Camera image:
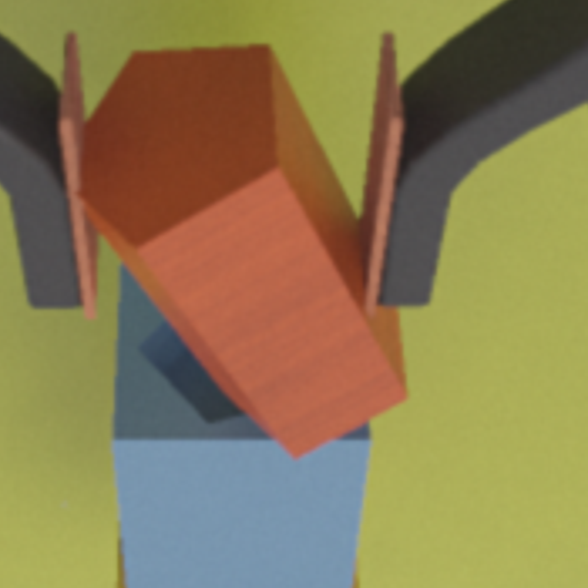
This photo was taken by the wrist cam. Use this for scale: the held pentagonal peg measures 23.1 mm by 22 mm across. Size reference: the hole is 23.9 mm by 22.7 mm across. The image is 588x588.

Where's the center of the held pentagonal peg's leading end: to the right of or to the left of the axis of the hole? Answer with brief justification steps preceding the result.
Tip at (320, 365), hole at (240, 347)
Gap along the axis ≈ 5.7 mm
Pushed straight in, it lands at (317, 397)
Its miss has a component of 79.5 px to the right
Scale that way ≈ 8.35 px/mm
Offset = 79.5 / 8.35 = 9.5 mm
Answer: right
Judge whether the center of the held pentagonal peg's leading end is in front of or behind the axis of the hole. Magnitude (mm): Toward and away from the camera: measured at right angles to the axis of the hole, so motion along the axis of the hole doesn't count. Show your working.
Tip at (320, 365), hole at (240, 347)
Gap along the axis ≈ 5.7 mm
Pushed straight in, it lands at (317, 397)
Its miss has a component of 46.4 px toward the viewer
Scale that way ≈ 6.33 px/mm
Offset = 46.4 / 6.33 = 7.3 mm
Answer: in front, 7.3 mm
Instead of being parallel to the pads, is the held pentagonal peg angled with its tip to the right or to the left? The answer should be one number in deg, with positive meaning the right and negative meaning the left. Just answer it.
+22
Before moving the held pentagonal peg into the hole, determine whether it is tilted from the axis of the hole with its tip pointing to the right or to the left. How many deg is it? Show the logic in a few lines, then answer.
Tip at (320, 365)
30 mm back along its center line: (223, 214)
If it were straight, that would be at (336, 161)
The difference has a component of 111.0 px to the left
At about 10.22 px/mm, that's 111.0 / 10.22 = 10.9 mm
Its back end leans asin(10.9 / 30) = 21° that way, so its tip points to the right
Answer: right, 21 deg
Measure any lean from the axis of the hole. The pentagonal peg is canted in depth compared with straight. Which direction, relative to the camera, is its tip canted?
Away from the camera
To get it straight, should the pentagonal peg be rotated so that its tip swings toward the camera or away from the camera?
Toward the camera
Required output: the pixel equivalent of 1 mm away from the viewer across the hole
6.2
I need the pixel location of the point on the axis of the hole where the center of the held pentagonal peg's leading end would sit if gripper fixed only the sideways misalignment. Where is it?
(240, 314)
